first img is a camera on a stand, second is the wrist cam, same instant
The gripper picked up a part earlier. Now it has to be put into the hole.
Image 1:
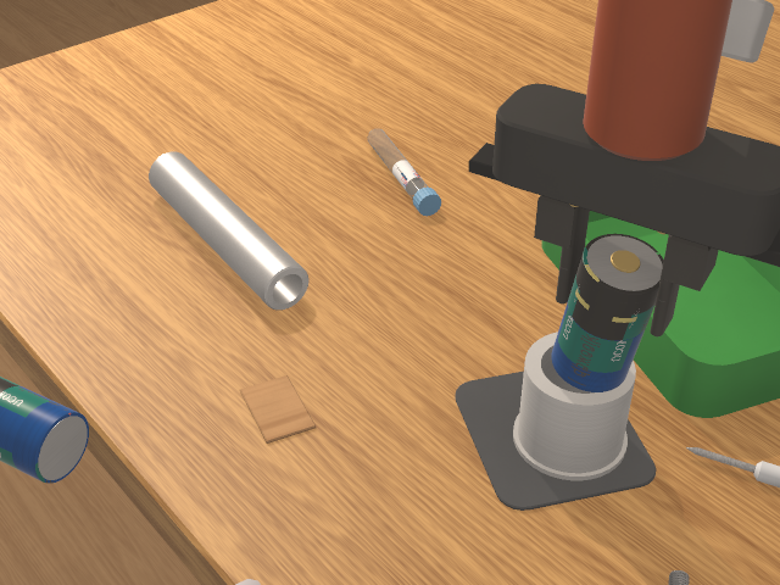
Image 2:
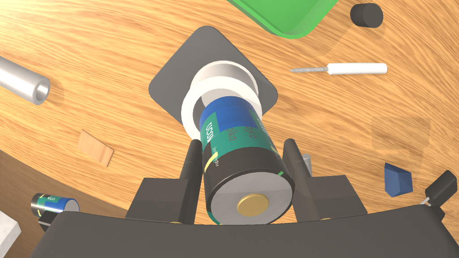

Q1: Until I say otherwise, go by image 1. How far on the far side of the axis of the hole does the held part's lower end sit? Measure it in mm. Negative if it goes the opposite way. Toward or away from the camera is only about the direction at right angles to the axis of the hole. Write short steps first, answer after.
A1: Image 1: tip at (589,362), hole at (580,366)
Image 2: tip at (228,122), hole at (221,116)
Let g be the gap along the axis, d the offset away from image 1's camera, and s the offset to the right in image 1
s ≈ 3.7 mm
In image 1 it looks 2.2 mm out along the axis: 0.75 g + 0.67 d = 2.2
In image 2 it looks 3.3 mm out along the axis: 0.39 g - 0.84 d - 0.38 s = 3.3
Solving: g = 5.6 mm, d = -3.0 mm
Answer: -3.0

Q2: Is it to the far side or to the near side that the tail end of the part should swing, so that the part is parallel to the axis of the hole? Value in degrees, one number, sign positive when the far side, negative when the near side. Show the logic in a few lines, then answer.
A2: If it were straight, the part would be seen about 48° from end-on
It's seen about 42° from end-on
Its tail end leans 48 - 42 = 6° to the near side, so its tip points to the far side
Answer: 6

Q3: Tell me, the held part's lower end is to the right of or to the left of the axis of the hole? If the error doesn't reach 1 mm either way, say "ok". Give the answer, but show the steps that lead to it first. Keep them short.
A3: Tip at (589,362), hole at (580,366)
Gap along the axis ≈ 5.6 mm
Pushed straight in, it lands at (587,372)
Its miss has a component of 8.6 px right
Scale that way ≈ 2.36 px/mm
Offset = 8.6 / 2.36 = 3.6 mm
Answer: right

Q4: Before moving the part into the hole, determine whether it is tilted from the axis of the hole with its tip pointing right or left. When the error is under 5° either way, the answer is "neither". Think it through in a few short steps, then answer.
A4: Tip at (589,362)
50 mm back along its center line: (618,282)
If it were straight, that would be at (603,269)
The difference has a component of 16.0 px right
At about 2.57 px/mm, that's 16.0 / 2.57 = 6.2 mm
Its tail end leans asin(6.2 / 50) = 7° that way, so its tip points left
Answer: left
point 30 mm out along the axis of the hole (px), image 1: (587,313)
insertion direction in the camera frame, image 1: [0.00, 0.78, 0.63]
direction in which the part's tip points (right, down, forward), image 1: [-0.10, 0.68, 0.73]
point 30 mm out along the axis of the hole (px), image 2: (218,140)
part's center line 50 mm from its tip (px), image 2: (246,183)
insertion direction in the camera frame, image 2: [0.01, -0.43, 0.90]
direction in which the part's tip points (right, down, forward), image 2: [-0.14, -0.49, 0.86]
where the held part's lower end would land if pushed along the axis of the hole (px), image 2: (228,119)

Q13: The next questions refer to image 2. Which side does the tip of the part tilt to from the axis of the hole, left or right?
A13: left

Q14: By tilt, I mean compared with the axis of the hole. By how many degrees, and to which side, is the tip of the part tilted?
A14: 9° to the left
